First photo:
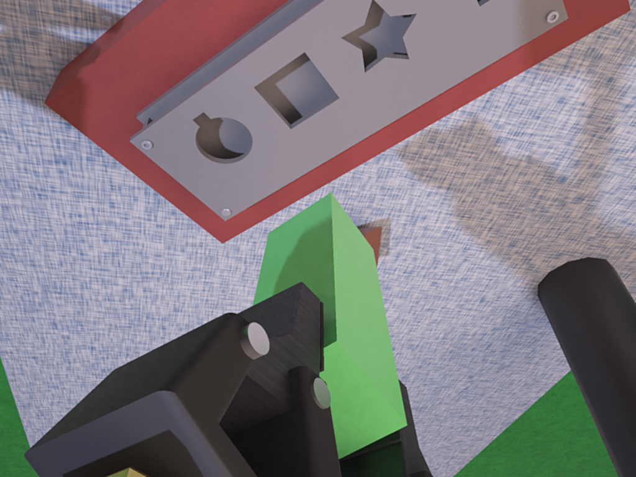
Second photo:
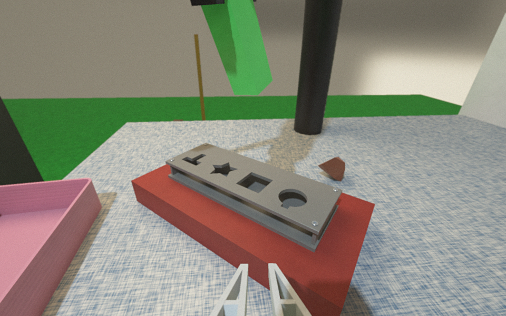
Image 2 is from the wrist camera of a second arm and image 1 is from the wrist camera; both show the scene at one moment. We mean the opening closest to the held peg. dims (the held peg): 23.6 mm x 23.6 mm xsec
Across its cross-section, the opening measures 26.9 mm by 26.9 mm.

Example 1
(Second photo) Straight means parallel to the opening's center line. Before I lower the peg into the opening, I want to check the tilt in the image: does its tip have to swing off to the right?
No
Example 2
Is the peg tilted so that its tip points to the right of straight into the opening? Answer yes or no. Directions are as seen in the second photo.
yes
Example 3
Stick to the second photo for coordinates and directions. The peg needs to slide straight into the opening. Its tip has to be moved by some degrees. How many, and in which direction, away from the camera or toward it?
13 degrees, toward the camera.
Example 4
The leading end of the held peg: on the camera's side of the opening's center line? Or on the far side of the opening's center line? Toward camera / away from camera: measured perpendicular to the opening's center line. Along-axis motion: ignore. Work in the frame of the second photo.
far side
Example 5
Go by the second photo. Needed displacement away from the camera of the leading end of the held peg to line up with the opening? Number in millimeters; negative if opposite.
-1.7
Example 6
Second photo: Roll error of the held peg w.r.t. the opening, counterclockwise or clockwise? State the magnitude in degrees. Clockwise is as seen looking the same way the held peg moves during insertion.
0°
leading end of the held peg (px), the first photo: x=321, y=241
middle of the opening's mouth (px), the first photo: x=297, y=92
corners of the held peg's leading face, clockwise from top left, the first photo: x=268, y=232, x=331, y=192, x=373, y=249, x=312, y=286
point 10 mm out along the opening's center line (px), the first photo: x=298, y=105
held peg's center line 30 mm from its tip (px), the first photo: x=321, y=290
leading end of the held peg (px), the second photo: x=253, y=87
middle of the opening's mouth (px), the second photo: x=254, y=181
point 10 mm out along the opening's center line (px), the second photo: x=255, y=173
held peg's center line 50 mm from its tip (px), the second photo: x=232, y=19
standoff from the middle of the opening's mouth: 91.6 mm
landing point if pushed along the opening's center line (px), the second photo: x=251, y=180
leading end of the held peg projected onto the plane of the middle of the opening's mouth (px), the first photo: x=303, y=88
